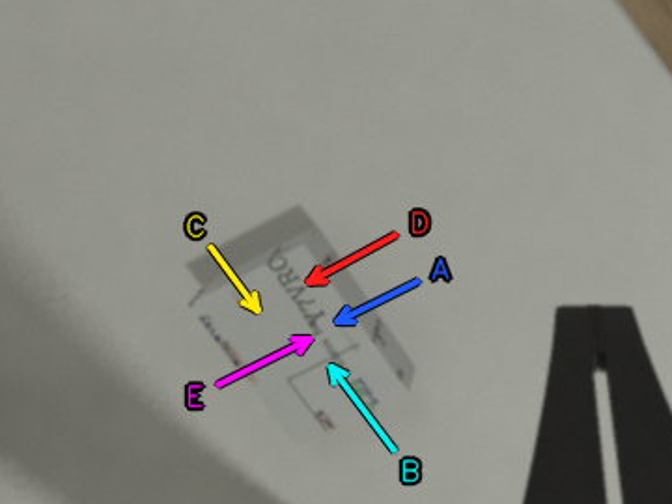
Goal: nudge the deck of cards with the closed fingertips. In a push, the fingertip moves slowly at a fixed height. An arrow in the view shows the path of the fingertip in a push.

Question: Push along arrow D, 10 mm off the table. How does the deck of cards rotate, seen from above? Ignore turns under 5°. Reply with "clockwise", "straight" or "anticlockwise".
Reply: anticlockwise
